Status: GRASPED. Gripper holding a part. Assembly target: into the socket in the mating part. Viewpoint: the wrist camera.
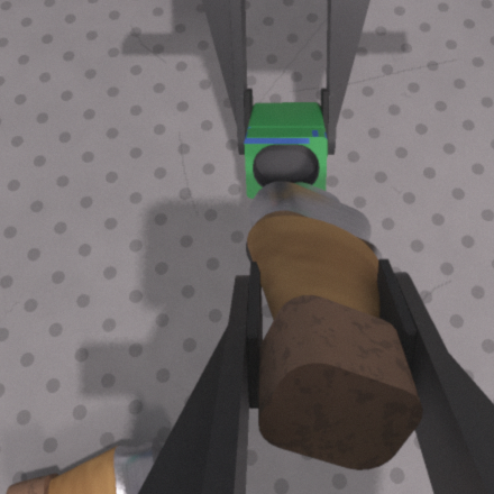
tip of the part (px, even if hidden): [308, 209]
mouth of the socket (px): [286, 168]
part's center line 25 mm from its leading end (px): [318, 274]
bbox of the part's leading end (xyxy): [275, 182, 341, 234]
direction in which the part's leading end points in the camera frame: [-0.03, -0.44, 0.90]
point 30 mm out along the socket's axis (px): [284, 224]
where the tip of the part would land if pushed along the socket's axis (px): [305, 168]

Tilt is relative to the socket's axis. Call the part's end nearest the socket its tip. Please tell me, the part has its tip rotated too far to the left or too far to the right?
Too far to the left.

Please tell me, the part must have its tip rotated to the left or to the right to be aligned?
To the right.

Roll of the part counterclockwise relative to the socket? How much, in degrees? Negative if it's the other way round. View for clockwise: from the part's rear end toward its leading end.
-25

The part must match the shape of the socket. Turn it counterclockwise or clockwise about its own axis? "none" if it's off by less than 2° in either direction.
counterclockwise

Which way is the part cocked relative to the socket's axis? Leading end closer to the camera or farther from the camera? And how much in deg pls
0°

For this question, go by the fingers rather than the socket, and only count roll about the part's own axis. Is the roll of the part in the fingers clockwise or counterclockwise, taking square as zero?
clockwise
